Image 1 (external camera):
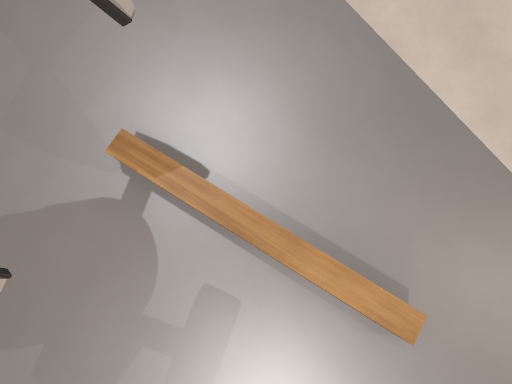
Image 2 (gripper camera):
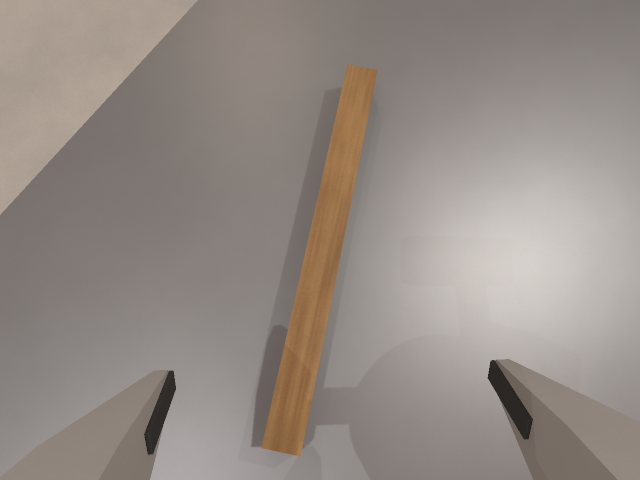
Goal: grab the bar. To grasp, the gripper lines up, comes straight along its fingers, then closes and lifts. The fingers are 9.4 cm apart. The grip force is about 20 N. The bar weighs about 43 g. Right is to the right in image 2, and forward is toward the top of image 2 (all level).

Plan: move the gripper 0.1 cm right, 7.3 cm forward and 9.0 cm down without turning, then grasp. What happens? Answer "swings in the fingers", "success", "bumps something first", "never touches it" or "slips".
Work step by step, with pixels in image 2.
Open fingertips: (235, 237) and (411, 234)
Their height above the table: 0.4 cm
Way in: clear.
The fingers overlap it by 2.4 cm from their tips.
Width at the pads: 2.2 cm
Once gripped, the pads press on it about 5° from head-on.
Weight: about 43 g
Center of mass: (326, 239)
The pads can hold that.
Answer: success
